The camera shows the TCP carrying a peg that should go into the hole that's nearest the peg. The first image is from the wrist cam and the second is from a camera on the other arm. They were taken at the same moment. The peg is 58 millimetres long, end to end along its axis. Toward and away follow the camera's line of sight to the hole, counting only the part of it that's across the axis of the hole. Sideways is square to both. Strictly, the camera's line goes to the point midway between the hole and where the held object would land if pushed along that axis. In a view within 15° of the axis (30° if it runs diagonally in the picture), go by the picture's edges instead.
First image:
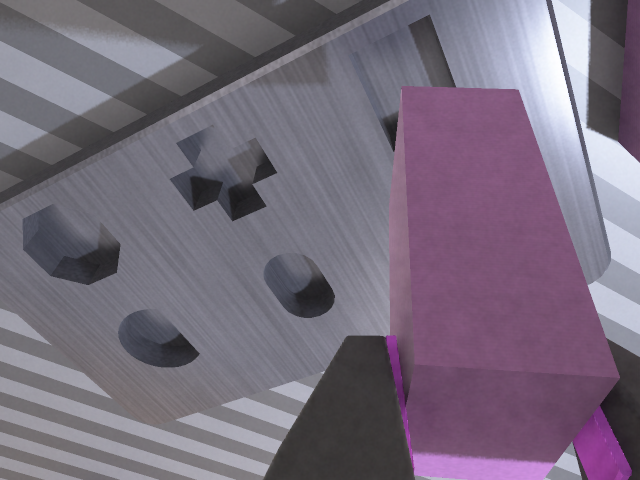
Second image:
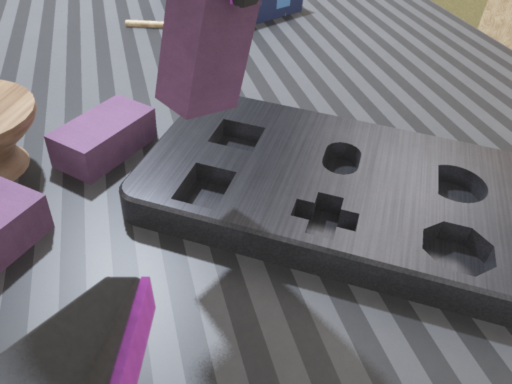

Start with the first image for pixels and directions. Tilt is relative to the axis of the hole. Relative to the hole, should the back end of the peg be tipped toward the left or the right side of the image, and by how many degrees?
Toward the right side, 8 degrees
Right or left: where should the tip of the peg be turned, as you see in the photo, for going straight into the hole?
left
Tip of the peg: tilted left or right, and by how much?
Right by 8°
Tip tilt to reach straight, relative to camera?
7° away from the camera.
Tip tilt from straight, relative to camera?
7° toward the camera.
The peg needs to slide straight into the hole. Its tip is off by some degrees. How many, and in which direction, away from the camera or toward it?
7 degrees, toward the camera.
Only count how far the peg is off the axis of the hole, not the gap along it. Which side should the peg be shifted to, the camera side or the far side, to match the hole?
The far side, 2.3 mm.
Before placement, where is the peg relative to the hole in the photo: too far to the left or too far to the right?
It's too far to the right.
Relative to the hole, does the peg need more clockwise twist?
No.
